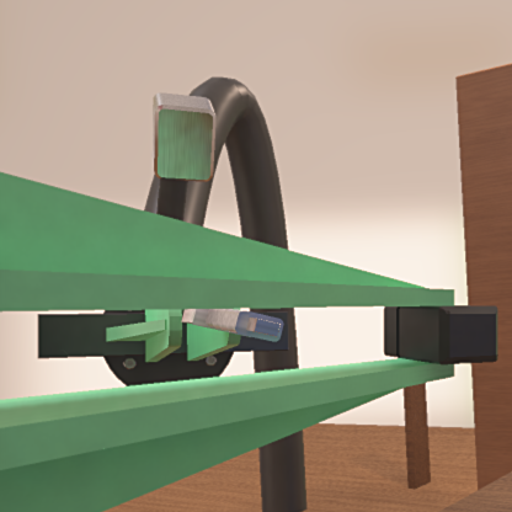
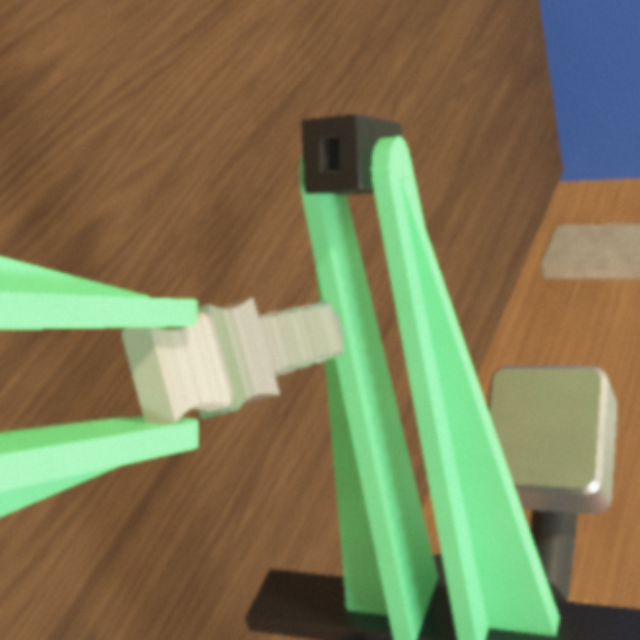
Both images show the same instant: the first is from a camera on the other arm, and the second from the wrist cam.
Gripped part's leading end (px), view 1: (267, 327)
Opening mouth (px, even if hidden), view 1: (410, 330)
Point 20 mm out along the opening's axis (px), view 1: (373, 327)
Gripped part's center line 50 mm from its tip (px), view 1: (215, 317)
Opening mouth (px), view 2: (330, 154)
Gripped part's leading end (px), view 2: (335, 327)
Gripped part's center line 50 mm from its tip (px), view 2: (214, 359)
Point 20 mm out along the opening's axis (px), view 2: (286, 149)
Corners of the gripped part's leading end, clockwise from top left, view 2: (324, 315), (338, 311), (346, 339), (332, 343)
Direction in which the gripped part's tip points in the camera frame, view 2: [0.48, -0.09, 0.87]
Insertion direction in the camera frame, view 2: [0.49, -0.10, 0.86]
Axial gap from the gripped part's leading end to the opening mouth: 4 mm
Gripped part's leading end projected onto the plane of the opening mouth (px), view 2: (343, 325)
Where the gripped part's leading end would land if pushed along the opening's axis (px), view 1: (272, 328)
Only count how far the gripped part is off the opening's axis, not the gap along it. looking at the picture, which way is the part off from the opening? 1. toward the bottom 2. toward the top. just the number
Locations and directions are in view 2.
1
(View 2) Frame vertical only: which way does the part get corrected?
Toward the top
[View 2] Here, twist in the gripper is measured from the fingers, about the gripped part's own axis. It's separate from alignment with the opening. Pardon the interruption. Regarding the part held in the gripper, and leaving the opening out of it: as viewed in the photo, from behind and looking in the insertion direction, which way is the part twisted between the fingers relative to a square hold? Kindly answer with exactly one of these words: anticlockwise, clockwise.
anticlockwise
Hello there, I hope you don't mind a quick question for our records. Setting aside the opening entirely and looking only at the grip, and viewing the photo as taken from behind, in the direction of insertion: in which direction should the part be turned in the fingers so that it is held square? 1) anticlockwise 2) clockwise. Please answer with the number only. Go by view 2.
2
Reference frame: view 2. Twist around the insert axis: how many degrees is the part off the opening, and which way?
14°, counterclockwise
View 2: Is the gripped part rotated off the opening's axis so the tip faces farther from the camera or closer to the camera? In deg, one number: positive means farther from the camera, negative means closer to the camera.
1
